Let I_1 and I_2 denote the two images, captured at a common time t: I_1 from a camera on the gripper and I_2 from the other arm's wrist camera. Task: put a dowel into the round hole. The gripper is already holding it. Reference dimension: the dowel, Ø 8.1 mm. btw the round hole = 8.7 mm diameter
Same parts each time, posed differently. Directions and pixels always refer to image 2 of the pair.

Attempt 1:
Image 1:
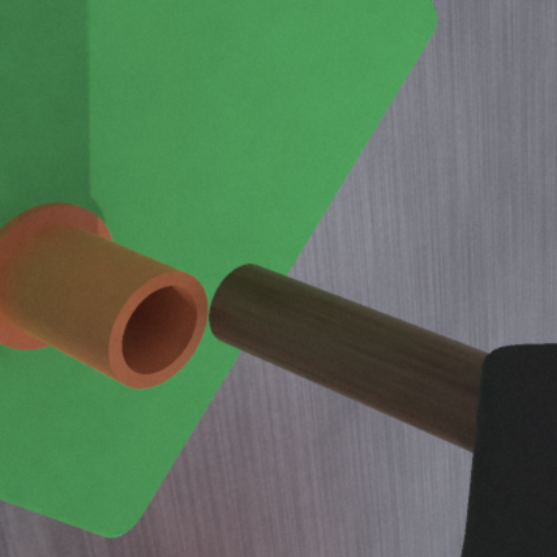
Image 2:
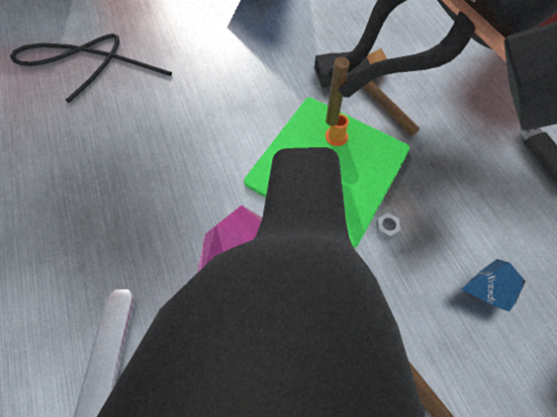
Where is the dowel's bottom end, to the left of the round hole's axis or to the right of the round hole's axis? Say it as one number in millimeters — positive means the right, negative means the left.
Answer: -5.1
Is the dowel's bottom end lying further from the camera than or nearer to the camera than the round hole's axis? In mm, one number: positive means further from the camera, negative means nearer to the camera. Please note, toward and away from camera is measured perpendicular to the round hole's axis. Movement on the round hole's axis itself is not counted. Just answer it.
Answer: -4.3
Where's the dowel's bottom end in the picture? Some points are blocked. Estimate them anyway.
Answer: [331, 120]
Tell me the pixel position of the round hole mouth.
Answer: [339, 120]

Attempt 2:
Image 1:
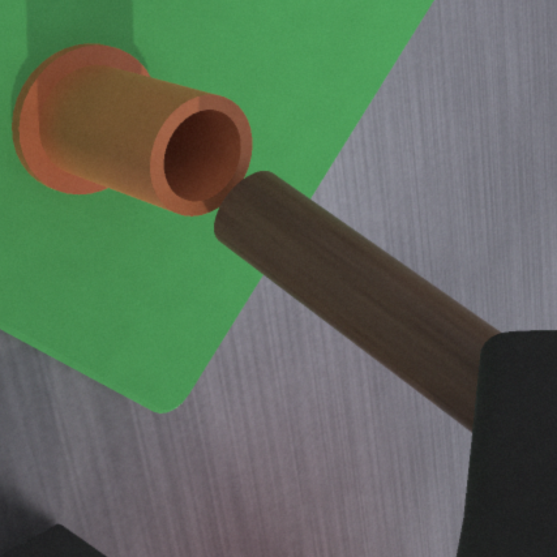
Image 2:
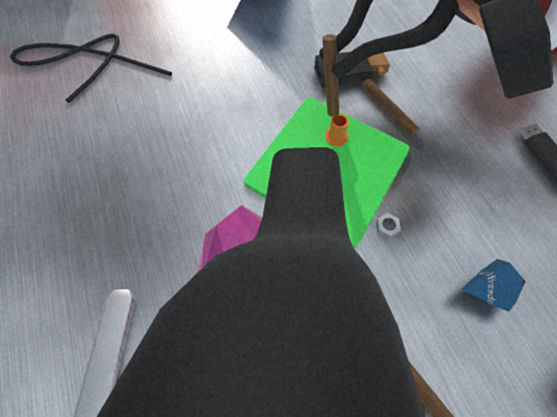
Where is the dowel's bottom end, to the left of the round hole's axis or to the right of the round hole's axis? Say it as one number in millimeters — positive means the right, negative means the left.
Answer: -5.1
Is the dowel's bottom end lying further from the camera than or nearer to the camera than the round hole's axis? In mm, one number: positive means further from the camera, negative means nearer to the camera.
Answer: 3.5
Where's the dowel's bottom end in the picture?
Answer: [333, 113]
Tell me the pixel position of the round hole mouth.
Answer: [339, 120]

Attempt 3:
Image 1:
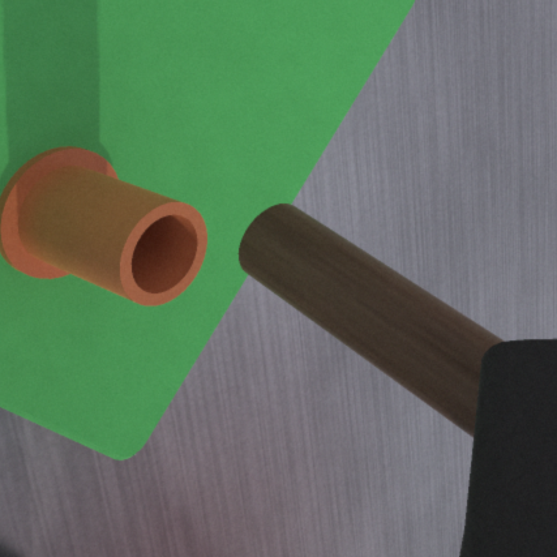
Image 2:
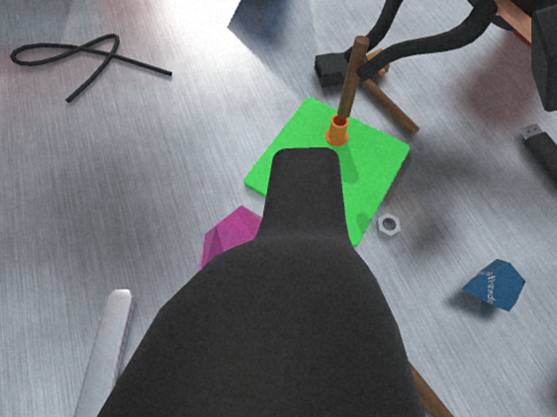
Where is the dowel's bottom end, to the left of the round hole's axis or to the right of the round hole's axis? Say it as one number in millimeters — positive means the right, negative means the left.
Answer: 1.3
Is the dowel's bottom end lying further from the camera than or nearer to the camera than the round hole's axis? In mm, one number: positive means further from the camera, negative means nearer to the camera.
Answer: -5.3
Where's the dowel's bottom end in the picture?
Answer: [343, 114]
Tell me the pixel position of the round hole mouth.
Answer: [339, 120]
